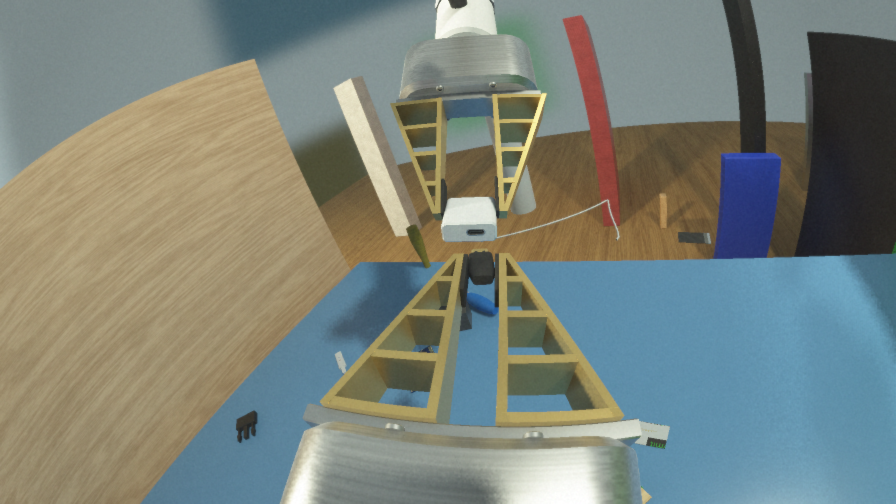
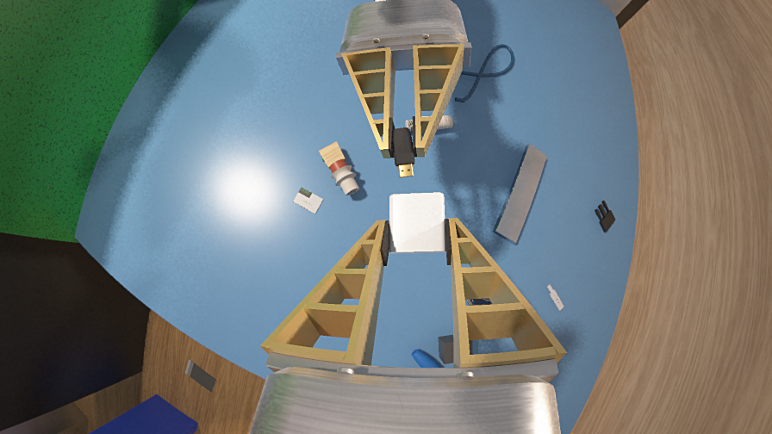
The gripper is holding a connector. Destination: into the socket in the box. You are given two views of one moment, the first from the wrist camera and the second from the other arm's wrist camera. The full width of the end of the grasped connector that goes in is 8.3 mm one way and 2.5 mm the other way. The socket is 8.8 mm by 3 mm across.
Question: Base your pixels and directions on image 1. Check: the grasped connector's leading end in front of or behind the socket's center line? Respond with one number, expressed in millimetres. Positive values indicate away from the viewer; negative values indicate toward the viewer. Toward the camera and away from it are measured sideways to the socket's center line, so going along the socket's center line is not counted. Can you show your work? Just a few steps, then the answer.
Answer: Image 1: tip at (479, 250), socket at (475, 232)
Image 2: tip at (406, 176), socket at (410, 196)
Let g be the gap along the axis, d the offset away from image 1's camera, and s the offset to the right in image 1
s ≈ 2.4 mm
In image 1 it looks 8.9 mm out along the axis: 0.52 g + 0.85 d - 0.01 s = 8.9
In image 2 it looks 11.0 mm out along the axis: 0.96 g - 0.28 d - 0.05 s = 11.0
Solving: g = 12.4 mm, d = 2.9 mm
Answer: +2.9

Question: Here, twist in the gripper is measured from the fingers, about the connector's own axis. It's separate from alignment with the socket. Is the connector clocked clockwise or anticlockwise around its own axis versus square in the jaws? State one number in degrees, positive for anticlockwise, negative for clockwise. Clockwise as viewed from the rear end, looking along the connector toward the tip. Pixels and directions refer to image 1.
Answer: +1

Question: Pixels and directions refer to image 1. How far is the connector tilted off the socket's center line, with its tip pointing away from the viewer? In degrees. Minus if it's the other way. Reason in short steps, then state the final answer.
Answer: Tip at (479, 250)
20 mm back along its center line: (481, 270)
If it were straight, that would be at (478, 277)
The difference has a component of 6.3 px toward the viewer
At about 1.78 px/mm, that's 6.3 / 1.78 = 3.5 mm
Its rear end leans asin(3.5 / 20) = 10° that way, so its tip points away from the viewer
Answer: +10

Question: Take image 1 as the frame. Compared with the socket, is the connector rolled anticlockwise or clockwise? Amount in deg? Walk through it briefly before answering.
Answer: Across its tip, its midline runs from (471, 251) to (488, 250)
Matched to the socket, that would run from (471, 251) to (488, 250)
So it's rolled about 0°
Answer: 0°

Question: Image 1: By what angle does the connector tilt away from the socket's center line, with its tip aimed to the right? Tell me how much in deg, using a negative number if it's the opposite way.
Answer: -3
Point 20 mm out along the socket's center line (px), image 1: (474, 254)
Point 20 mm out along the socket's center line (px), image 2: (409, 161)
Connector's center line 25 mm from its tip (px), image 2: (401, 135)
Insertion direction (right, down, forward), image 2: [0.00, 0.98, -0.21]
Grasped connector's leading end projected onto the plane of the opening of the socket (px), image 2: (406, 197)
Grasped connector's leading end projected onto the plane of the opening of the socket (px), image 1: (480, 237)

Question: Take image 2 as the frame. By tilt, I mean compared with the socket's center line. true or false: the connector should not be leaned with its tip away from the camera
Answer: true

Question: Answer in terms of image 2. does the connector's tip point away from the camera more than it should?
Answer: yes
